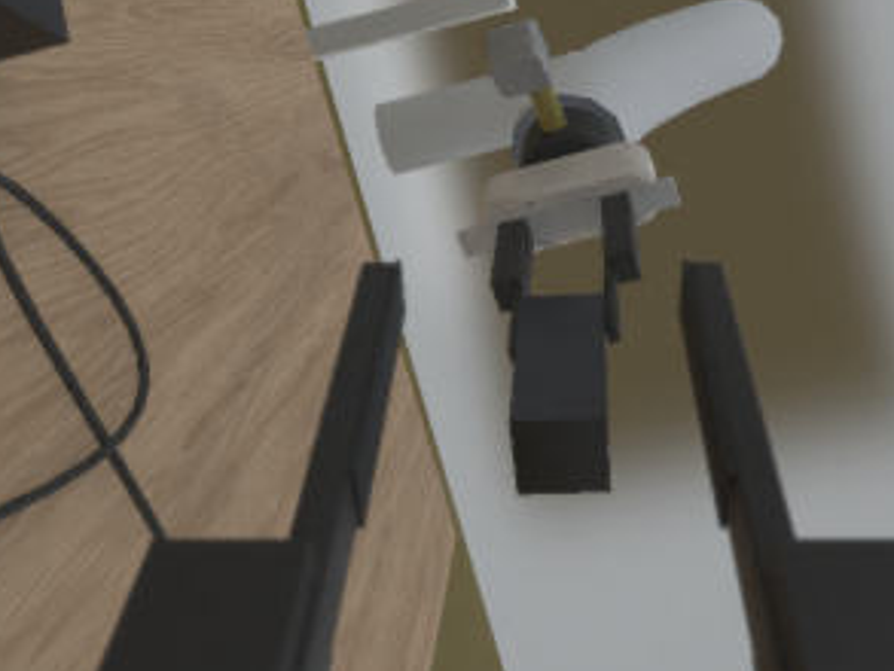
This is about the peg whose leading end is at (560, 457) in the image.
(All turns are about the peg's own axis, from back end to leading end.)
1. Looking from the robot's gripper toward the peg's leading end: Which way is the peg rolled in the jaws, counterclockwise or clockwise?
Counterclockwise

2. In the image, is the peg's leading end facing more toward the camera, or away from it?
Toward

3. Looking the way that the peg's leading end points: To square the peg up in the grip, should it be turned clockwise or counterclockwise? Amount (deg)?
13° clockwise

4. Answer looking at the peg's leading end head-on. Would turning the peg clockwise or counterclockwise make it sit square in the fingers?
Counterclockwise

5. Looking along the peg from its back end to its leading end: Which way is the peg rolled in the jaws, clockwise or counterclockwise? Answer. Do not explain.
Counterclockwise
